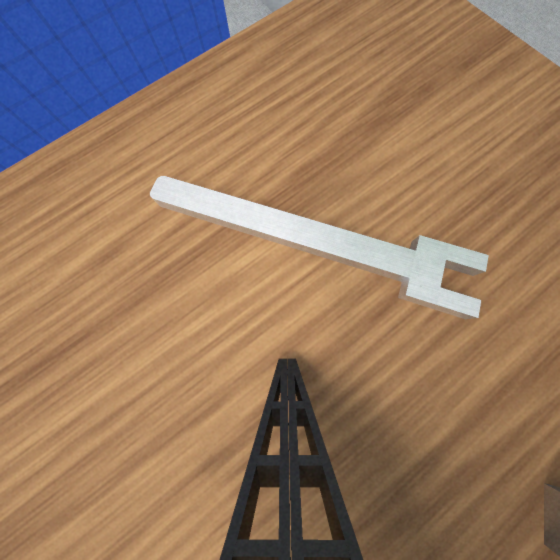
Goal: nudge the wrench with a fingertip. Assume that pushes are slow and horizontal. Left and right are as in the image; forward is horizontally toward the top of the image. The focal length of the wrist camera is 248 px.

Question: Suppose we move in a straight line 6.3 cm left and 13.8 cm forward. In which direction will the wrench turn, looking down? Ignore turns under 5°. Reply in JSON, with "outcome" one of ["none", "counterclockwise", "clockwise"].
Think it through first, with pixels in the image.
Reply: The push goes from [287, 364] to [190, 144].
In the image, it goes mostly up.
The center of mass is at [321, 240].
The push's line passes left of the center of mass.
Pushing up, left of the center of mass, turns it clockwise.
Answer: {"outcome": "clockwise"}

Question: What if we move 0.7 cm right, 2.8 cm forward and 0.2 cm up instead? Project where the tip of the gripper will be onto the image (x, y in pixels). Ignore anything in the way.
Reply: [300, 310]

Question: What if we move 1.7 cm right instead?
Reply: [319, 364]
